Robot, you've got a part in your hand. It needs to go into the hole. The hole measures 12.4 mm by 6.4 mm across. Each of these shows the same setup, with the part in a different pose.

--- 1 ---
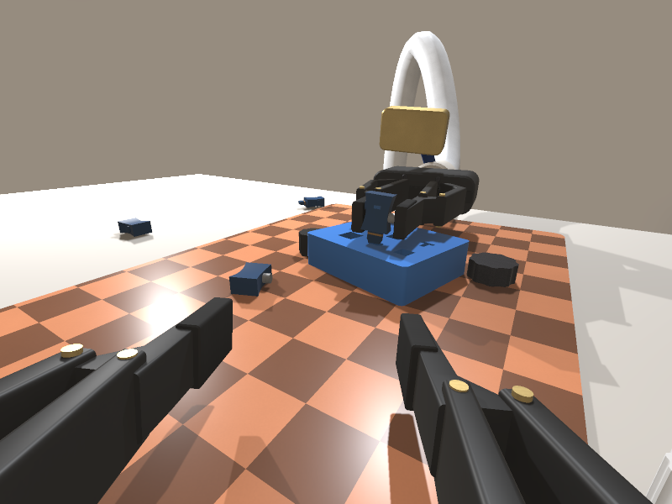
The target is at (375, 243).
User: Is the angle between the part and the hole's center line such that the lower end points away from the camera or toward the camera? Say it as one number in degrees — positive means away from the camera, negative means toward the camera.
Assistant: -1
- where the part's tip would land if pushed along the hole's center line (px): (374, 243)
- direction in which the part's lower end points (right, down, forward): [-0.10, 0.94, 0.33]

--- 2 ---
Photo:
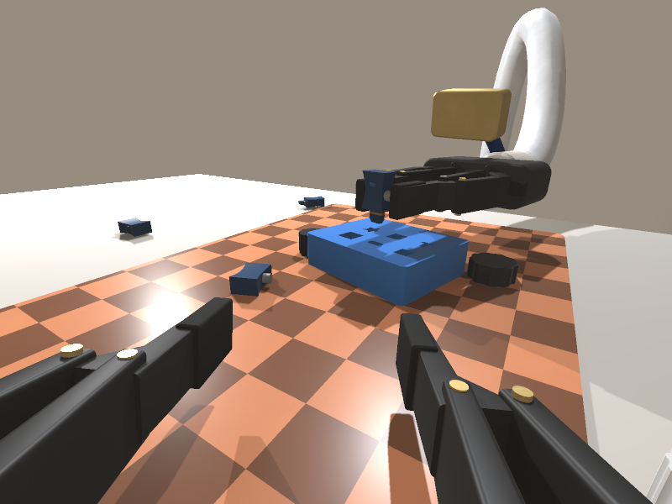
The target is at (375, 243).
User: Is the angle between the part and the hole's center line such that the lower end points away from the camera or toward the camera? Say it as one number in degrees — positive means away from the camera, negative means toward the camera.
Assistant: 0
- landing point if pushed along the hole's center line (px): (375, 243)
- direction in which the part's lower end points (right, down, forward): [-0.01, 0.94, 0.34]

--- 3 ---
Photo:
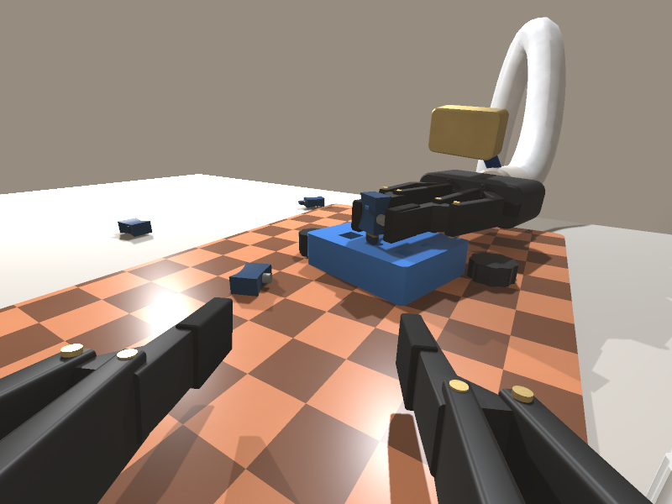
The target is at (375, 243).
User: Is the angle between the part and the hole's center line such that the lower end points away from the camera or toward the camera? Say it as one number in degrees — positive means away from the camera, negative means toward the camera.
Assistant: 1
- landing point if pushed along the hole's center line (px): (371, 243)
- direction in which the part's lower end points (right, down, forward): [-0.03, 0.93, 0.36]

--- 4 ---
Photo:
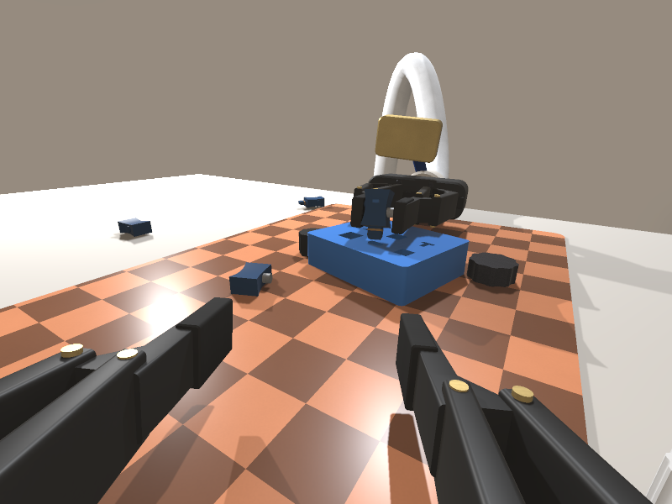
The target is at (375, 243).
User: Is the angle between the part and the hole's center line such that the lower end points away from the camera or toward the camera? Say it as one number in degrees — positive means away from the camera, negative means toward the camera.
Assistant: -21
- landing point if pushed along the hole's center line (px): (374, 242)
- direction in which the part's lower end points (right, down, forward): [-0.11, 0.99, -0.01]

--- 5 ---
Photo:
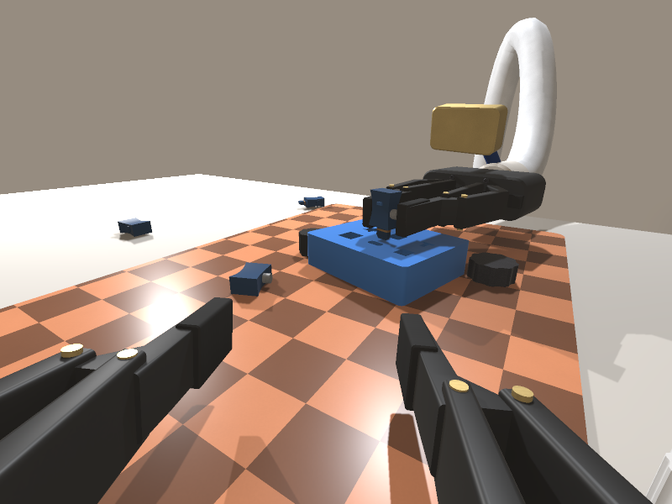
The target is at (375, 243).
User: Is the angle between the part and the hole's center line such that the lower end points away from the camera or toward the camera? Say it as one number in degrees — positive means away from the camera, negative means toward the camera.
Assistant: 0
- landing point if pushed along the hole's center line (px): (383, 240)
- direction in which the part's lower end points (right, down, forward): [-0.01, 0.94, 0.34]

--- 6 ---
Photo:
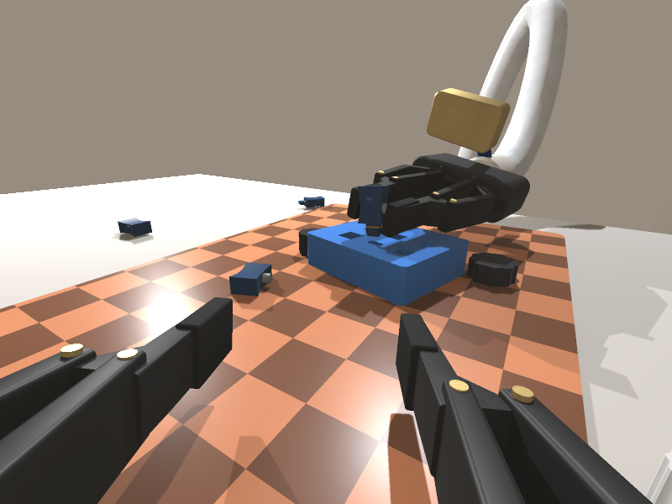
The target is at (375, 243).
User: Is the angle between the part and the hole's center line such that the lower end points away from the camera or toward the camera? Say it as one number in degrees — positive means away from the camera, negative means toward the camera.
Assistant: -6
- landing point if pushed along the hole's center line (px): (373, 243)
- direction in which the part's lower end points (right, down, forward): [0.02, 0.97, 0.23]

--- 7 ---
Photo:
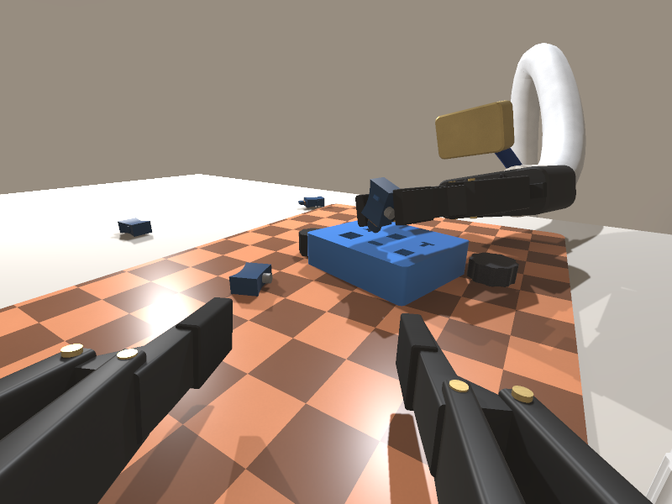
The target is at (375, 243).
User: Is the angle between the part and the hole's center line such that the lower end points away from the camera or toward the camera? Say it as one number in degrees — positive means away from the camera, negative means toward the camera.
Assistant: 17
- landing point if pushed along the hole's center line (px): (372, 243)
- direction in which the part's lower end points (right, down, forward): [-0.18, 0.78, 0.60]

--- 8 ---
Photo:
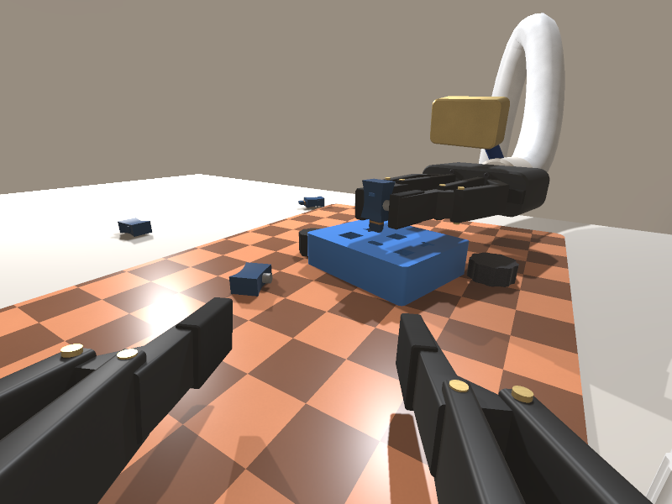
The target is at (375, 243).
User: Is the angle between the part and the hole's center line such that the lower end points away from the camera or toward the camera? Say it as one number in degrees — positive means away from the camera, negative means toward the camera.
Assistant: 0
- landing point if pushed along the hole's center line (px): (375, 243)
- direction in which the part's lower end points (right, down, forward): [-0.01, 0.94, 0.34]
